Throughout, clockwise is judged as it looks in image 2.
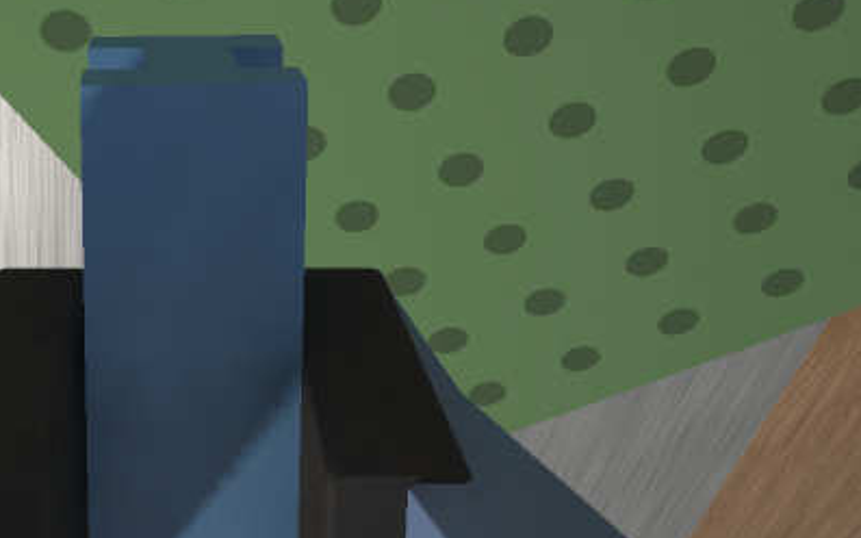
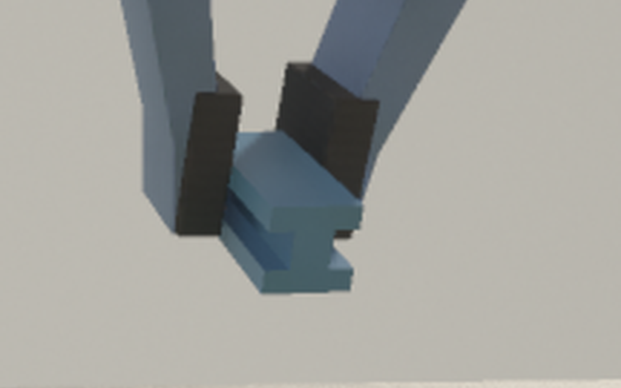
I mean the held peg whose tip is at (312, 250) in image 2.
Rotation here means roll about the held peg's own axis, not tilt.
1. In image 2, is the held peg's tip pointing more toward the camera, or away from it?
Toward

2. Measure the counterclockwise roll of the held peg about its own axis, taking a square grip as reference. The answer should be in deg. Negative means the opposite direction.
3
